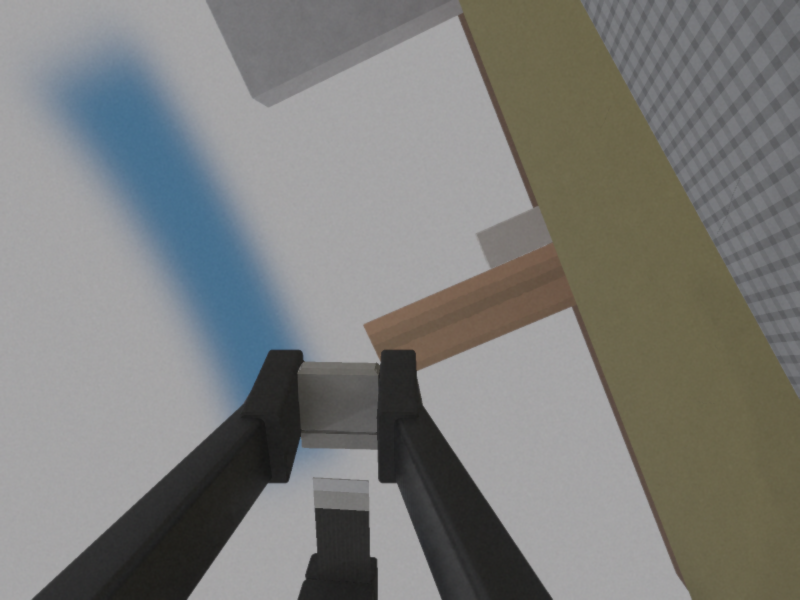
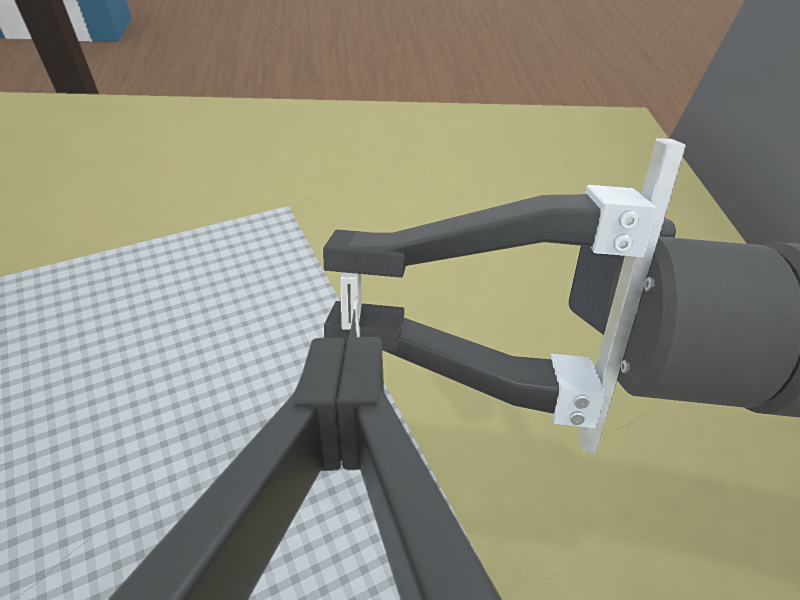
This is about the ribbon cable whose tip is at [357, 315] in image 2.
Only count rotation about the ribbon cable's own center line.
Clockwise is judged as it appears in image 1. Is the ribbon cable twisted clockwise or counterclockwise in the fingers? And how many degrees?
0°
